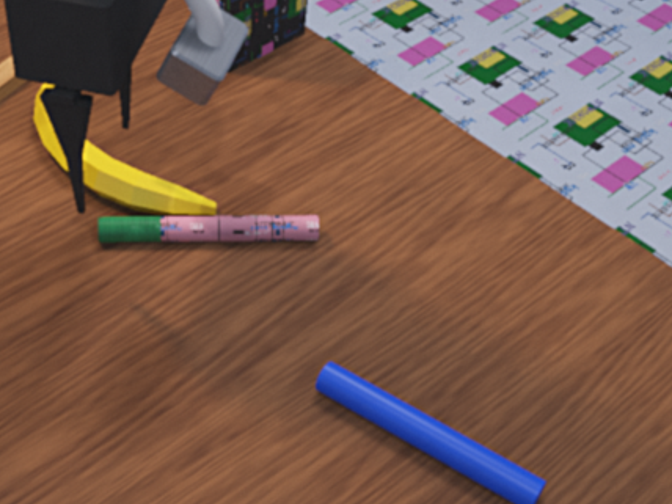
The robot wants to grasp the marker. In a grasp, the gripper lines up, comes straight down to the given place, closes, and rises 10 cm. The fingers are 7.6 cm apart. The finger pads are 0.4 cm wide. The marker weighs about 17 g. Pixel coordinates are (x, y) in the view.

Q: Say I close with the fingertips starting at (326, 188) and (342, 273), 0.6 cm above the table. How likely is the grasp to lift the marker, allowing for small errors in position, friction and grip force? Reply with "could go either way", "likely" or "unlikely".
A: unlikely
